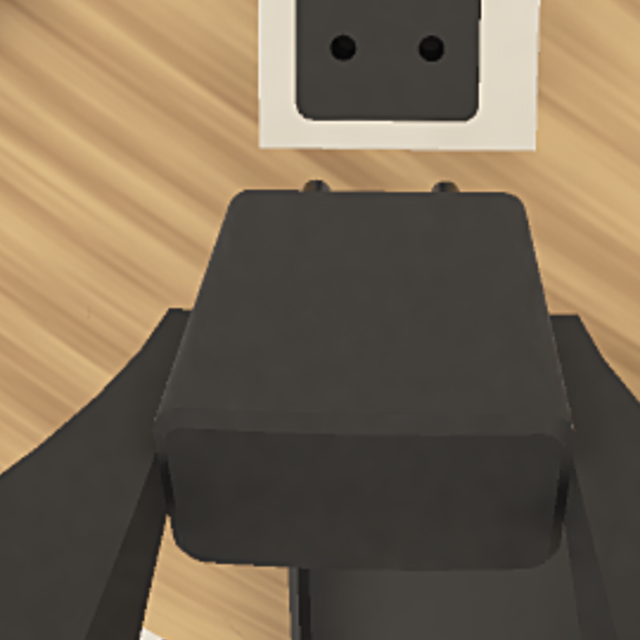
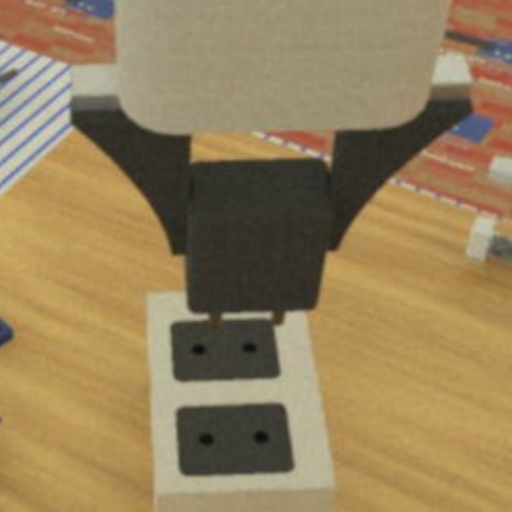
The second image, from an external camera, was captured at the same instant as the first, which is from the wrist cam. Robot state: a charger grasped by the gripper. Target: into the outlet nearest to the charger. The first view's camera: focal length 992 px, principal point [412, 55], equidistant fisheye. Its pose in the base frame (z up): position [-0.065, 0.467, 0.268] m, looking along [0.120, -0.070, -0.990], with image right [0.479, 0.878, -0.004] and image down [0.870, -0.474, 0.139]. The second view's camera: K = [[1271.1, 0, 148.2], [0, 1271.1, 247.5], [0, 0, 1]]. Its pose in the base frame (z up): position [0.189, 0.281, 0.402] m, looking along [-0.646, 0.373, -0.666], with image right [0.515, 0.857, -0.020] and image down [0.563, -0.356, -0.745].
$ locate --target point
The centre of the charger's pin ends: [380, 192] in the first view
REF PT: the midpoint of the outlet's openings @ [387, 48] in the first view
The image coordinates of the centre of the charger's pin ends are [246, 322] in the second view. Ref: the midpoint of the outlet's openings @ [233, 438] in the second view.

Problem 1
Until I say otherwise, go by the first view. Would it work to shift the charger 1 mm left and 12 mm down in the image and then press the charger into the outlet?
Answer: Not yet. That move goes the wrong way. Tilt the charger's back end 11 degrees up in the image, pivoting on its leading end. Move the charger 1 mm left and 12 mm up in the image. Then guide it straight in.
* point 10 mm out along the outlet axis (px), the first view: [385, 54]
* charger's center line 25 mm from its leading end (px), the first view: [375, 281]
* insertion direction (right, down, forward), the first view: [0.00, -0.14, 0.99]
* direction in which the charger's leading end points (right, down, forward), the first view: [0.00, -0.33, 0.95]
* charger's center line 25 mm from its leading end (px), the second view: [251, 274]
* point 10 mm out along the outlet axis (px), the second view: [234, 419]
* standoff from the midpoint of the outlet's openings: 69 mm
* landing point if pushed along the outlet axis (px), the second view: [240, 466]
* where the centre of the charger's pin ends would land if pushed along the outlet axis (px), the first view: [392, 104]
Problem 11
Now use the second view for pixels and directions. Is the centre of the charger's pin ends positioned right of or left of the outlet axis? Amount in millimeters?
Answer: 3 mm right
